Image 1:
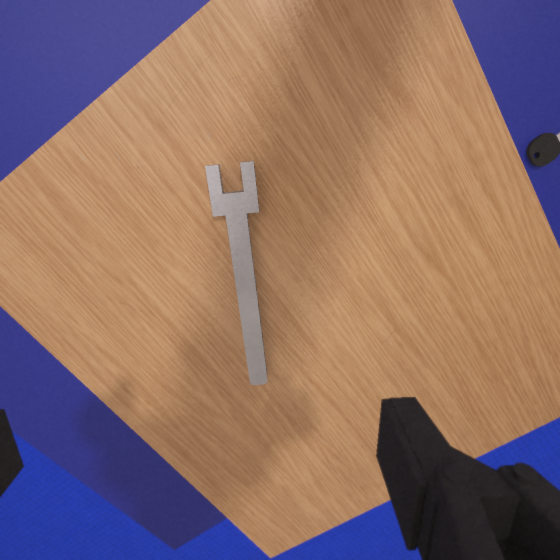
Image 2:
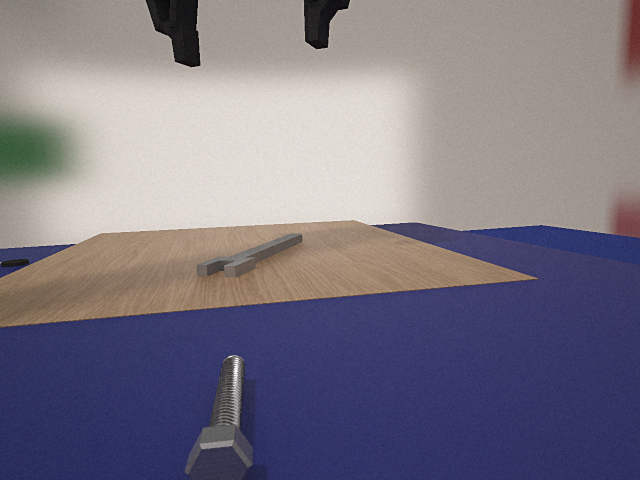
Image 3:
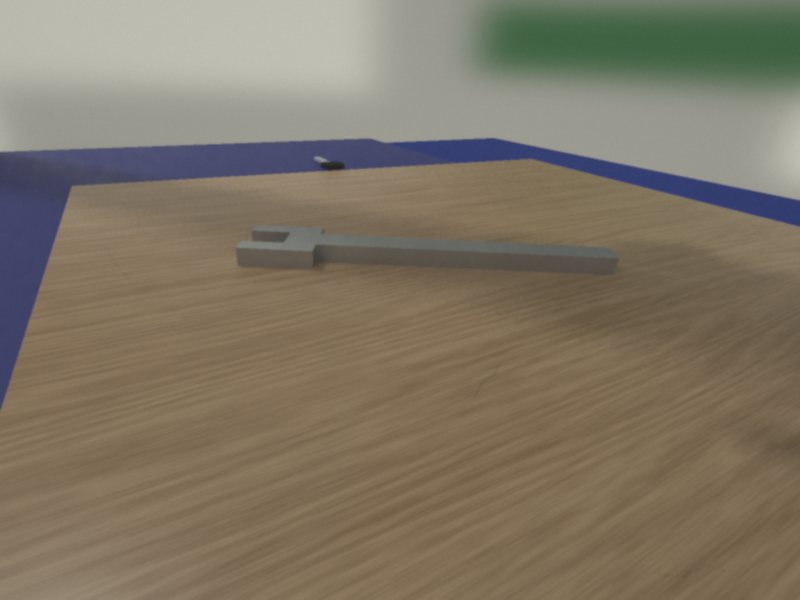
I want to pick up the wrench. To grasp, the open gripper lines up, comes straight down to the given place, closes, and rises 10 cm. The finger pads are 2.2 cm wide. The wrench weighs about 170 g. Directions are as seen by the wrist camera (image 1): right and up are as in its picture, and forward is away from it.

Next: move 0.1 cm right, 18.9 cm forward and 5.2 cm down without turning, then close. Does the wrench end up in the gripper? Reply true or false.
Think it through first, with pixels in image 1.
Open fingertips: (185, 402) and (318, 398)
Their height above the table: 0.7 cm
Way in: clear.
Between the pads: nothing. They close 0.5 cm to the side of it.
Answer: false
